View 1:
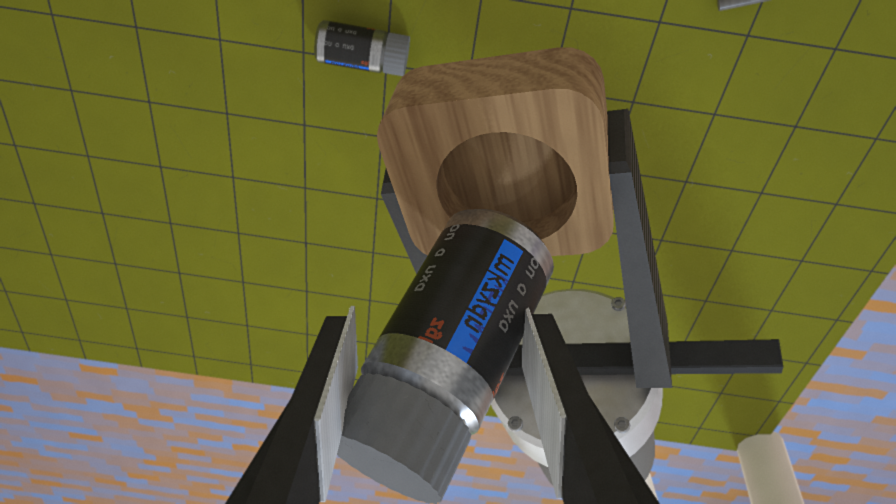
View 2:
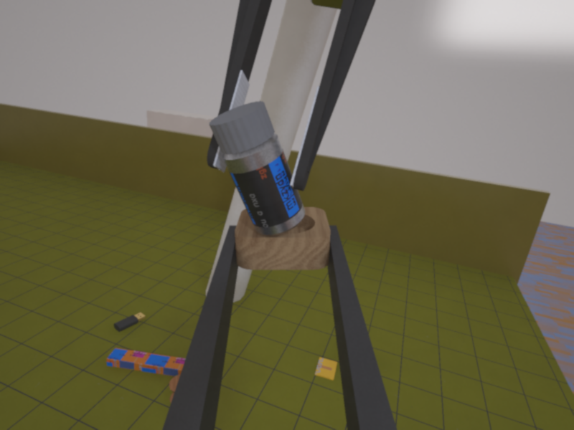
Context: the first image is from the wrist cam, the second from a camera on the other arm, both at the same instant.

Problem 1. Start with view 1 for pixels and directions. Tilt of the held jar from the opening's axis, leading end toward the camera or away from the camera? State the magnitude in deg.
toward, 14°

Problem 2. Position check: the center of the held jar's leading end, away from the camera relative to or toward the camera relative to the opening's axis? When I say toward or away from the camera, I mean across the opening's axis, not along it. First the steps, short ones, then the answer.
View 1: leading end at (502, 242), opening at (505, 192)
View 2: leading end at (281, 222), opening at (285, 222)
Let g be the gap along the axis, d the offset away from view 1's camera, and s the offset to the right in view 1
s ≈ 1.2 mm
In view 1 it looks 10.3 mm out along the axis: 0.62 g + 0.79 d - 0.01 s = 10.3
In view 2 it looks -0.1 mm out along the axis: 0.93 g - 0.36 d - 0.12 s = -0.1
Solving: g = 3.9 mm, d = 10.0 mm
So: away

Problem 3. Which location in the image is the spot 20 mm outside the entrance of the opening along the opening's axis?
(493, 259)

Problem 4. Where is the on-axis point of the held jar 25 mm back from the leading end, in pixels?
(450, 340)

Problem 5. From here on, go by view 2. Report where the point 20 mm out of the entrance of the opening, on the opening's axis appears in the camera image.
(285, 182)

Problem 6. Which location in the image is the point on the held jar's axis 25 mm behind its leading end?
(261, 174)

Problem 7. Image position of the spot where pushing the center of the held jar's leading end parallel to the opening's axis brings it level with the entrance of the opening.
(281, 230)

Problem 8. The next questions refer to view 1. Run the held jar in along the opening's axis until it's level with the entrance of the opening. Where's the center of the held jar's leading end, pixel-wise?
(504, 229)
